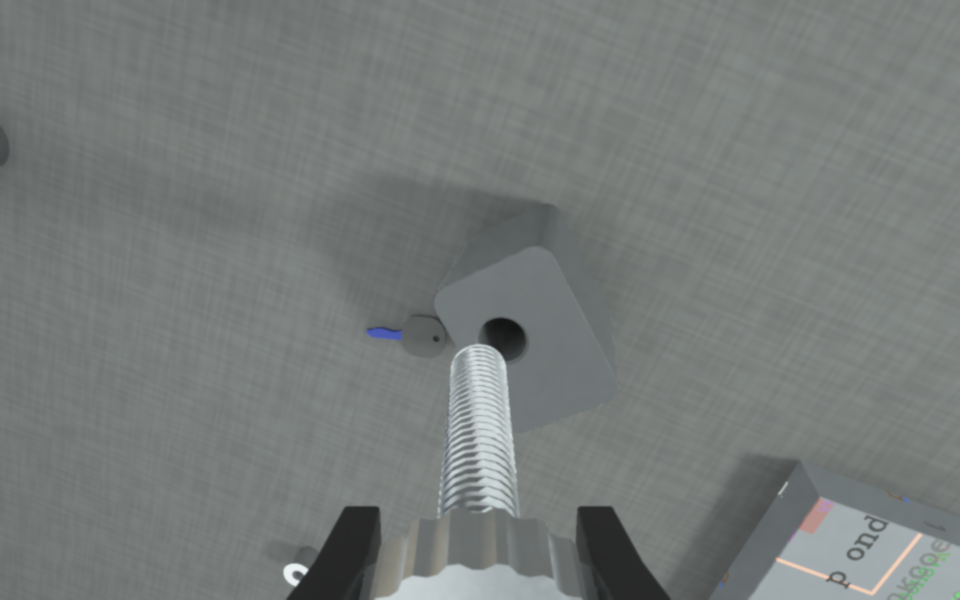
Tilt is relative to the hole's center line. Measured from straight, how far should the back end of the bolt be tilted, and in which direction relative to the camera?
2.7°, away from the camera
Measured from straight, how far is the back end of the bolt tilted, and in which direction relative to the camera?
2.7°, toward the camera
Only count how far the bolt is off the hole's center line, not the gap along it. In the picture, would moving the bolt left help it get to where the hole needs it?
No
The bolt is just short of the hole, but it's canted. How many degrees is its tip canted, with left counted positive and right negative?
+8.7°
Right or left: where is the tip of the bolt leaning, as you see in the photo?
left
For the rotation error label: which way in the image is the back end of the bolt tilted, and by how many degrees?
Right, 8.7°
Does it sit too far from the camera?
No.
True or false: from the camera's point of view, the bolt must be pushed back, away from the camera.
True
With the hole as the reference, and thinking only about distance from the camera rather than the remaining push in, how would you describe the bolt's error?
Closer to the camera than the target
